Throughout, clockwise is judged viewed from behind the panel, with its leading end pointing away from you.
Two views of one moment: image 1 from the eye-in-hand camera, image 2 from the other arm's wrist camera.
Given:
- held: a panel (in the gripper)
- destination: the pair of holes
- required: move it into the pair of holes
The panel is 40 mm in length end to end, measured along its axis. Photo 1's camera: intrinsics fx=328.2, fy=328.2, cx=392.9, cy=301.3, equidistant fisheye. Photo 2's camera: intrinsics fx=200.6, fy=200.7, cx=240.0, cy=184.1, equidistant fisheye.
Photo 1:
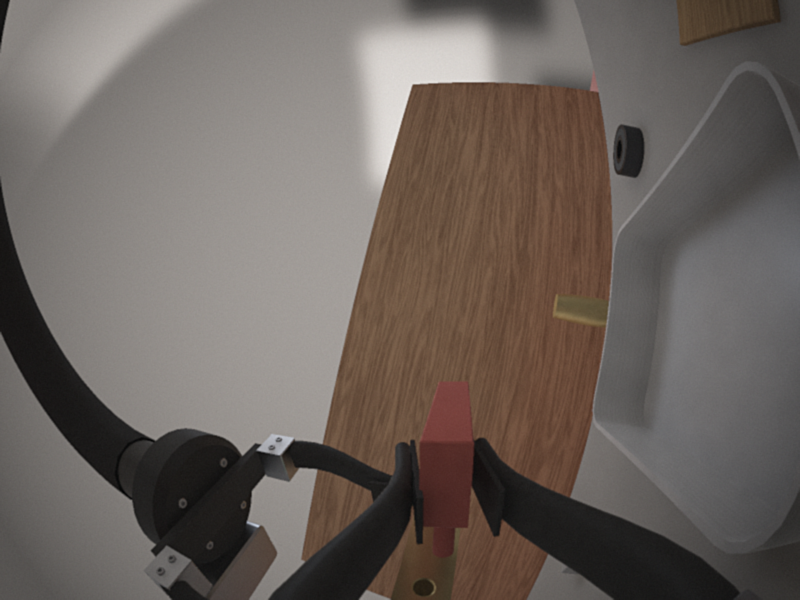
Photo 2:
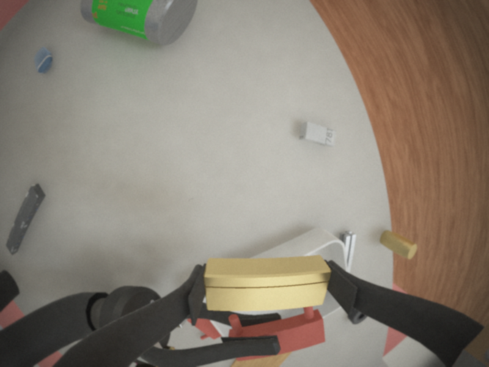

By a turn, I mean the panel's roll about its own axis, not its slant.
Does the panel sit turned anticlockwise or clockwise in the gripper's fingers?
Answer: clockwise
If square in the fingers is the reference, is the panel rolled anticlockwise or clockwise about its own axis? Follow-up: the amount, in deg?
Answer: 11 degrees clockwise
